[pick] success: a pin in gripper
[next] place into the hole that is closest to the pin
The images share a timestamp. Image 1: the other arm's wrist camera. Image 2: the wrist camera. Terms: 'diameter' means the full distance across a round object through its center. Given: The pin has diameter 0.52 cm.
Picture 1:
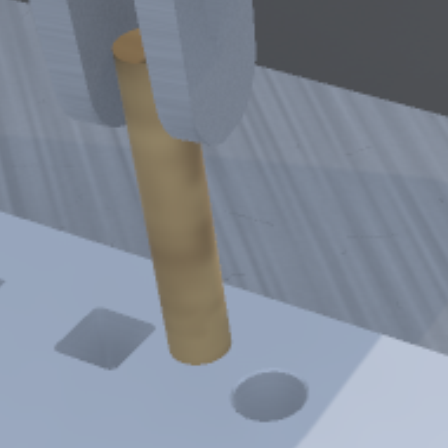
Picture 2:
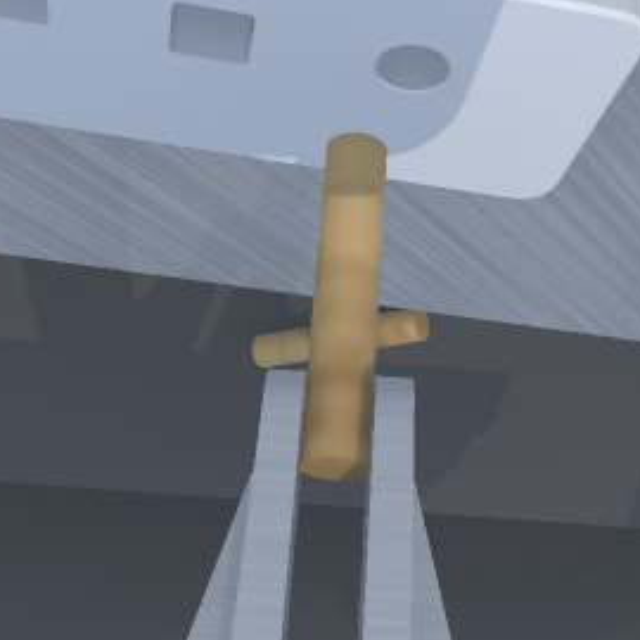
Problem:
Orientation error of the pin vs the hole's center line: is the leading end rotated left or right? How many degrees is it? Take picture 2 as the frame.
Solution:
0 degrees
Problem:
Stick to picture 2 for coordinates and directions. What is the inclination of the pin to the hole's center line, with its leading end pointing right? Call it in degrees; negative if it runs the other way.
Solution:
0
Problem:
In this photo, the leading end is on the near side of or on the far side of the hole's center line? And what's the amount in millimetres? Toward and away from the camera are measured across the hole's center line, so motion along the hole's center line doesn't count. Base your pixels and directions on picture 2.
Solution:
Far side, 3 mm
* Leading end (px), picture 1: [200, 344]
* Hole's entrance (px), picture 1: [269, 394]
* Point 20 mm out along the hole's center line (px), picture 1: [243, 206]
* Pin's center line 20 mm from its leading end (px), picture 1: [165, 142]
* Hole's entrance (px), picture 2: [412, 70]
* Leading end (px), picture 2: [356, 149]
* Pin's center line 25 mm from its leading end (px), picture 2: [337, 427]
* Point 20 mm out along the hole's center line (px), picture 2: [403, 275]
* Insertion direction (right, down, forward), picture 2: [0.03, -0.88, 0.47]
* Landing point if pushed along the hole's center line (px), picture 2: [361, 84]
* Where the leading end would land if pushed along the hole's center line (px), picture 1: [210, 404]
